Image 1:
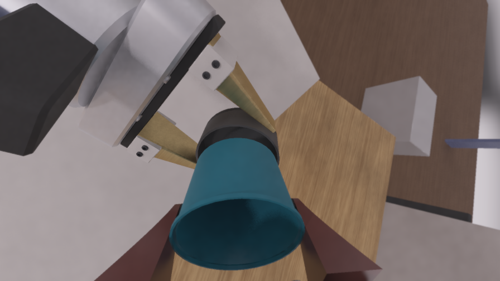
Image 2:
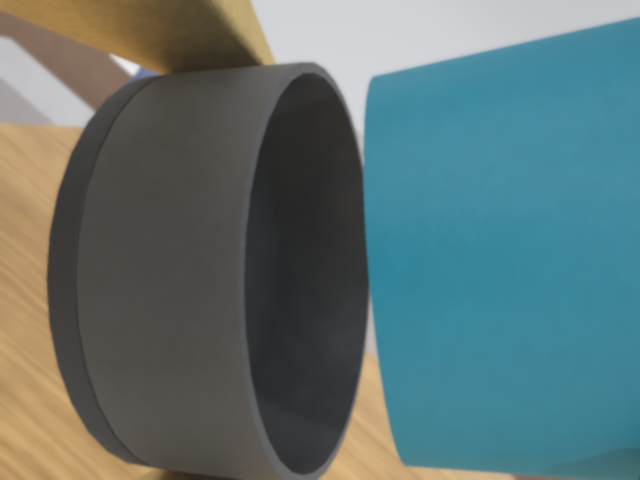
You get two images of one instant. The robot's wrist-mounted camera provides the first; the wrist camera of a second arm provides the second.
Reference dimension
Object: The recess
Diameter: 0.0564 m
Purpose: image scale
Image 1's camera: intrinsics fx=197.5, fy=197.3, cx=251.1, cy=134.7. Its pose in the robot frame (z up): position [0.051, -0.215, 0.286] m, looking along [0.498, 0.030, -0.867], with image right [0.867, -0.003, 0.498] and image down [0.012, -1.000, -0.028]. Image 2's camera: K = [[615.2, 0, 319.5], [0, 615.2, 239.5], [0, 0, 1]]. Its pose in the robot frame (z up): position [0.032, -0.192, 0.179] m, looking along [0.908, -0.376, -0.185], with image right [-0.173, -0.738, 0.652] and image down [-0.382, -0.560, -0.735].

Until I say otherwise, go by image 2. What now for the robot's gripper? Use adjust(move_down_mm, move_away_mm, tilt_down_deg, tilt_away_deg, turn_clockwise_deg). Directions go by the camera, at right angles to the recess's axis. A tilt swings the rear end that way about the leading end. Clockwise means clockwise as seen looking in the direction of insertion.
adjust(0.7, -0.7, 5, -5, 0)
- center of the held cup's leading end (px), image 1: [237, 170]
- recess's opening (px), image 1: [237, 160]
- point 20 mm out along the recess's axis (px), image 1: [234, 181]
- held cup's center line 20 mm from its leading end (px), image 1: [237, 195]
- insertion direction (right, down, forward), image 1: [0.04, -0.56, 0.82]
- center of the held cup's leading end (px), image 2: [396, 267]
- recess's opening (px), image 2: [325, 270]
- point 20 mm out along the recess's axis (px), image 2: [465, 273]
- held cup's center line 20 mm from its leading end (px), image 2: [544, 255]
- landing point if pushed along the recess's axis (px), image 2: [326, 266]
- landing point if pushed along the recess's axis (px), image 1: [238, 160]
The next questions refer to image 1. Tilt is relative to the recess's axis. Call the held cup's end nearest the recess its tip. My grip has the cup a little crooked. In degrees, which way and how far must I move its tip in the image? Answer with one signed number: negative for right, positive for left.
-6.8°
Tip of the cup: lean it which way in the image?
Right
